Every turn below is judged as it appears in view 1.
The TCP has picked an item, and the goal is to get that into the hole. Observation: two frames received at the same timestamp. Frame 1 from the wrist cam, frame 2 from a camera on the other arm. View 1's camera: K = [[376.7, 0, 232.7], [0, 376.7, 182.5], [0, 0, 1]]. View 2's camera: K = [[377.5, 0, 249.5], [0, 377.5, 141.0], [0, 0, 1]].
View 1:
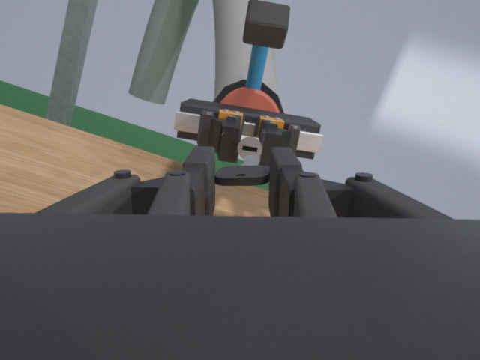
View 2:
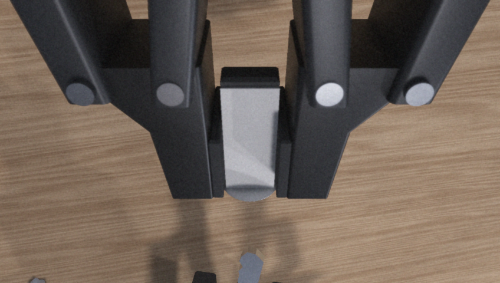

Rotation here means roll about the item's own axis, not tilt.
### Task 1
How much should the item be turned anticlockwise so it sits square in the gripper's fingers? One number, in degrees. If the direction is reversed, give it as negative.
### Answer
-3

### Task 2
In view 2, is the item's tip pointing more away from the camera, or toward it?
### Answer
toward

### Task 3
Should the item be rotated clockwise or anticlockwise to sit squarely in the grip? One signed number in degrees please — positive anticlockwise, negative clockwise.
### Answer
-3
